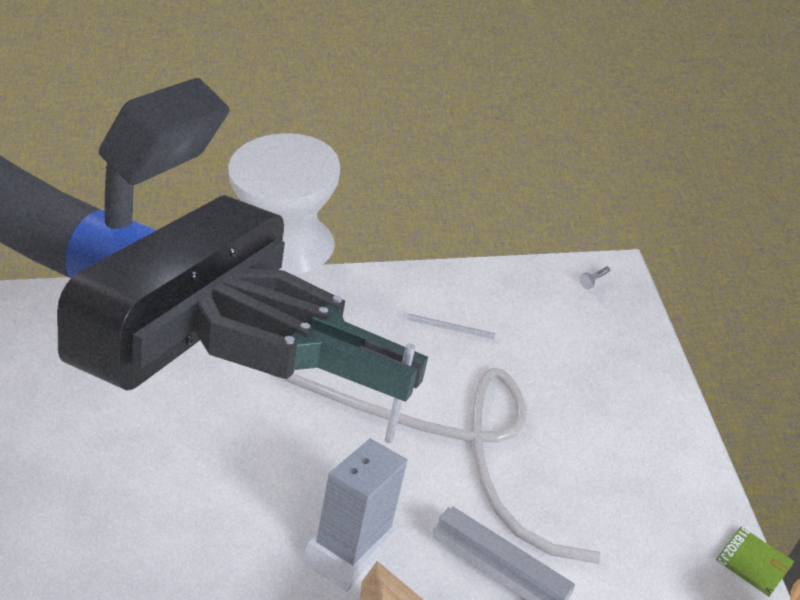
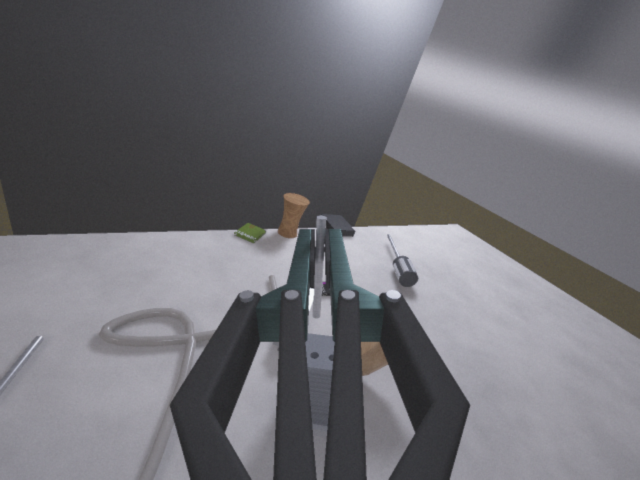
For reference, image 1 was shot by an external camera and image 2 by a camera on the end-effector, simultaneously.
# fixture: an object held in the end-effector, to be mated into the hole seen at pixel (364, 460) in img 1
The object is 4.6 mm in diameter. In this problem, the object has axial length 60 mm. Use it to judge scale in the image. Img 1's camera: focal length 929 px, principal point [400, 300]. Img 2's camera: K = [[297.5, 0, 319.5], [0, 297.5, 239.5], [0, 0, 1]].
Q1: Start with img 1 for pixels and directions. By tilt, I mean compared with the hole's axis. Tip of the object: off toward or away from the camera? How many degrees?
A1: Away, 2°

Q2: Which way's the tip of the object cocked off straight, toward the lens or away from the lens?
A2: Away

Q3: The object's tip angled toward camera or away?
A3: away

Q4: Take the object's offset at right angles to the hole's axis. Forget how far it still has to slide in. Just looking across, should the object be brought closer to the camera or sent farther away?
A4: farther away

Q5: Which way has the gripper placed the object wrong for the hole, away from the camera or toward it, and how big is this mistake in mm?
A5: Toward the camera, 4 mm.

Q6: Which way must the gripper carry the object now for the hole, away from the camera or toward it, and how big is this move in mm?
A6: Away from the camera, 4 mm.

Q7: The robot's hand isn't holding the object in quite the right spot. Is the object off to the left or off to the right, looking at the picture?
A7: It's off to the right.
